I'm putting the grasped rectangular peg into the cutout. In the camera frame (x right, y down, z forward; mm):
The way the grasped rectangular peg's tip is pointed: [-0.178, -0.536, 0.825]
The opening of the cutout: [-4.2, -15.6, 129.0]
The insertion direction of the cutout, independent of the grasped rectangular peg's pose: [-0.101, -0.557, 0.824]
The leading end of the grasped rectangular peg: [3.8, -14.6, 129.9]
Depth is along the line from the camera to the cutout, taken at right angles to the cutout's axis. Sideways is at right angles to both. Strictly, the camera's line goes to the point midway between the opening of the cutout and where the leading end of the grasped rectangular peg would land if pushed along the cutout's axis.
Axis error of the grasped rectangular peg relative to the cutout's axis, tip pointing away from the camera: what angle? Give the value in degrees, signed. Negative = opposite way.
0
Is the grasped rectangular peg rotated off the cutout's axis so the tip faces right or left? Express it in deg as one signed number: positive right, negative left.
-5
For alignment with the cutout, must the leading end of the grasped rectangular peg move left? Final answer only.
Yes
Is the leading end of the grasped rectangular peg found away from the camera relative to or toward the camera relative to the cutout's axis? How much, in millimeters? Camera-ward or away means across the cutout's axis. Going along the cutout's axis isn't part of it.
2.9 mm away
